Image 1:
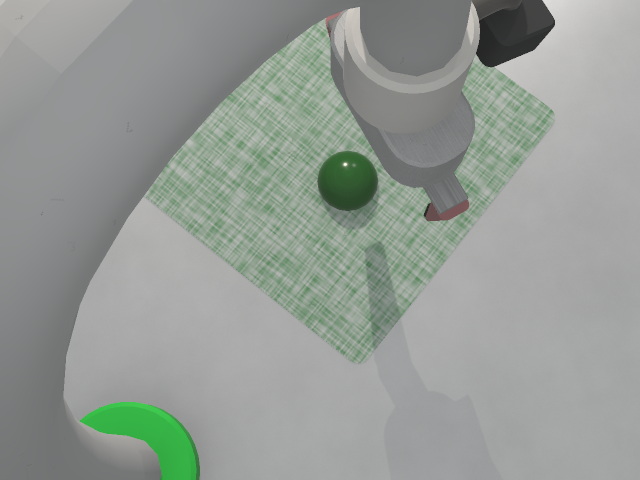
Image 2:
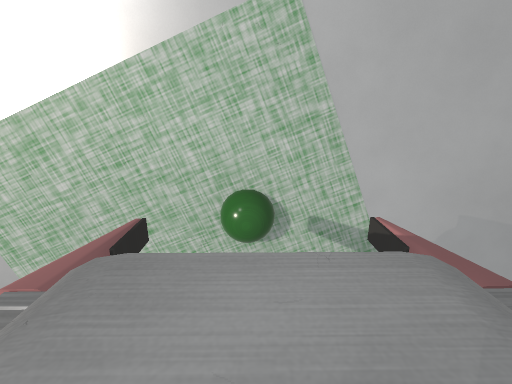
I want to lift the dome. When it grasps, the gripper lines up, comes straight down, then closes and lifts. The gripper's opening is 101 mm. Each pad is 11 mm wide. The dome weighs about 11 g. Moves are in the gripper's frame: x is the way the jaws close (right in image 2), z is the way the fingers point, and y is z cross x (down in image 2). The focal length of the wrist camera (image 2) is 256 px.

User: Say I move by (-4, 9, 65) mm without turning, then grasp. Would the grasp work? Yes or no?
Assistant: No

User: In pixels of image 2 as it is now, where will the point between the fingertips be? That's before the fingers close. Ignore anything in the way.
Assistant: (250, 200)
